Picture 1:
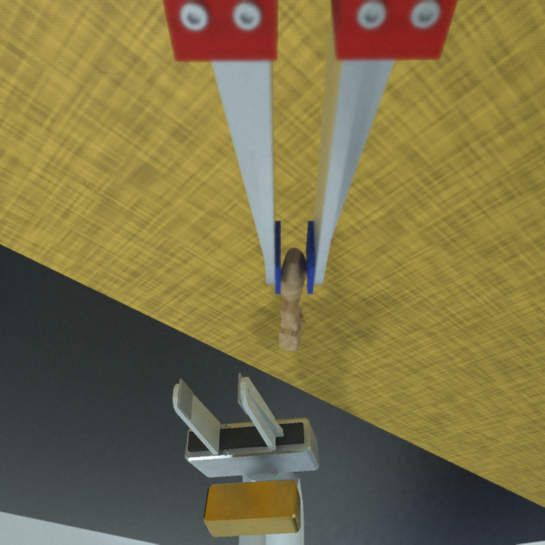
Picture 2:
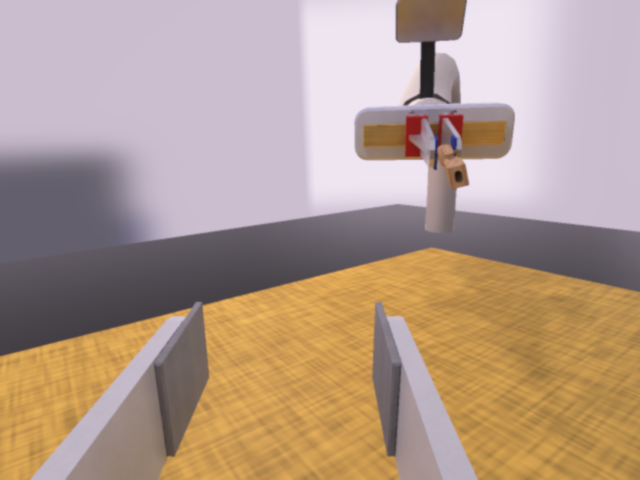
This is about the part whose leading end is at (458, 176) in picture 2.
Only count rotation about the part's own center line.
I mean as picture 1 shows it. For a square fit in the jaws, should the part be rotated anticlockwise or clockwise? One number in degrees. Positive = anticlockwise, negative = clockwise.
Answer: 15
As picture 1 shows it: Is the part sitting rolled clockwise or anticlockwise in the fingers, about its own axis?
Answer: Clockwise
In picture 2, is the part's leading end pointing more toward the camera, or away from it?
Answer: Toward
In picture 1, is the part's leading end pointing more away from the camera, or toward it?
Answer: Away
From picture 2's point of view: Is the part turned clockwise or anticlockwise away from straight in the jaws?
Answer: Anticlockwise
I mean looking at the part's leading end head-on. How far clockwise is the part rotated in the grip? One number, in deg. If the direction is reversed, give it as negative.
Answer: -15
